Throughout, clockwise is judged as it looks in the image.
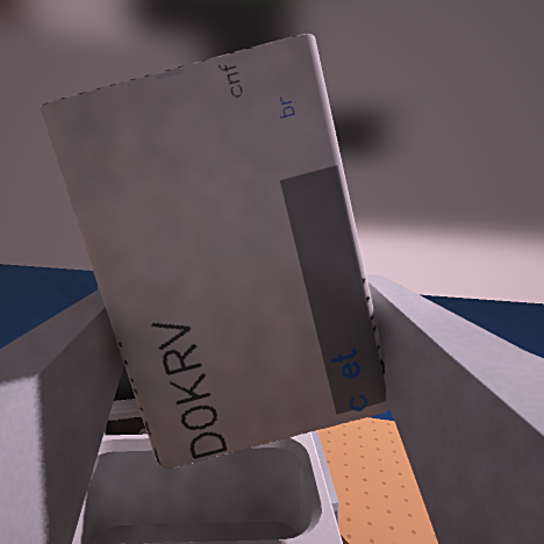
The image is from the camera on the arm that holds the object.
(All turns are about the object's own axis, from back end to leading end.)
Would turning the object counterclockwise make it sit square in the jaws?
no
